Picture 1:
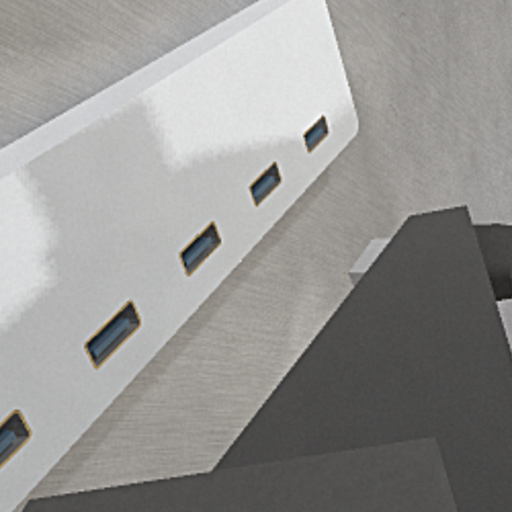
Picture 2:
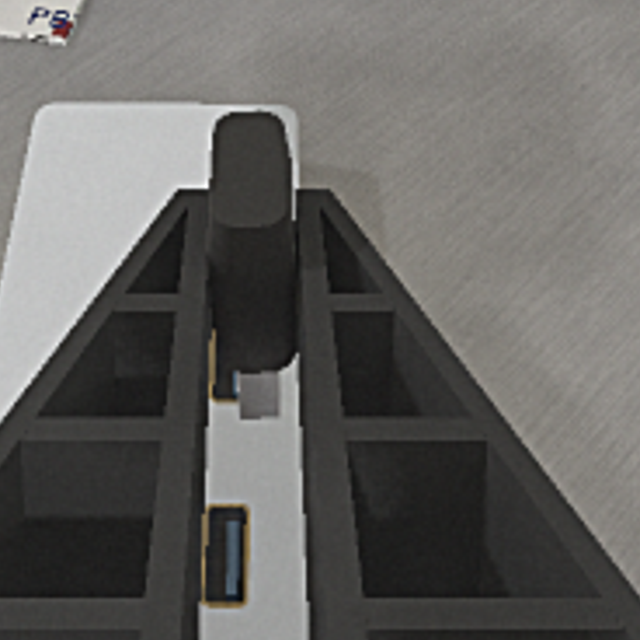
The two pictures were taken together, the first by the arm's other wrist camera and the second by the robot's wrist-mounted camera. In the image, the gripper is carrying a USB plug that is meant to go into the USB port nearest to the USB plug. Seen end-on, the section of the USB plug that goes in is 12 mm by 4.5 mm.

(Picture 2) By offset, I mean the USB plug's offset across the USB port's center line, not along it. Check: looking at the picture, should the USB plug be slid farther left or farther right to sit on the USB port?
Farther left

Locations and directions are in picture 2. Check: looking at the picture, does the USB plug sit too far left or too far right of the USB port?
Too far right

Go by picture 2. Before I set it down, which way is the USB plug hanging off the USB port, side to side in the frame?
Right

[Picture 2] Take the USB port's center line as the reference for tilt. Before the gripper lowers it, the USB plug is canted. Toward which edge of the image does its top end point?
Left

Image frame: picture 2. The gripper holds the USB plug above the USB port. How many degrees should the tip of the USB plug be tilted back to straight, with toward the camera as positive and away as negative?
+1.7°
